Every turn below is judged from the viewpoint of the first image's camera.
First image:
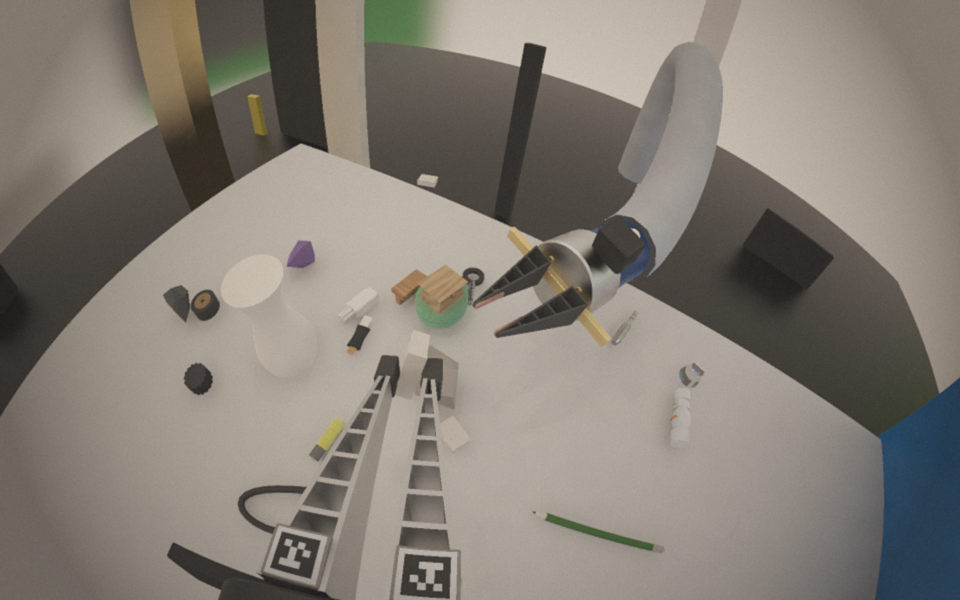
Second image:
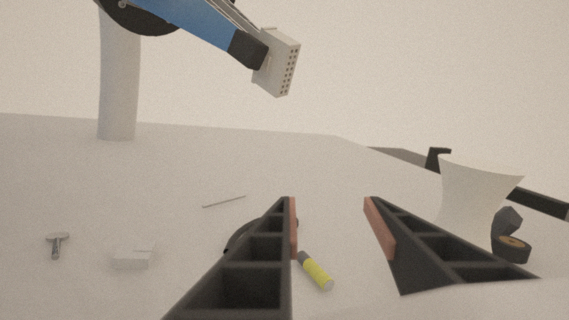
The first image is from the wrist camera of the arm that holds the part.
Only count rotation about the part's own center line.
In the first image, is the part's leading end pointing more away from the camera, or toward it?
Away
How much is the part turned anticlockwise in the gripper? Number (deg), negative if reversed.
-18.4
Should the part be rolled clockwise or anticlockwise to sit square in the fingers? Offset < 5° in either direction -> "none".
Anticlockwise
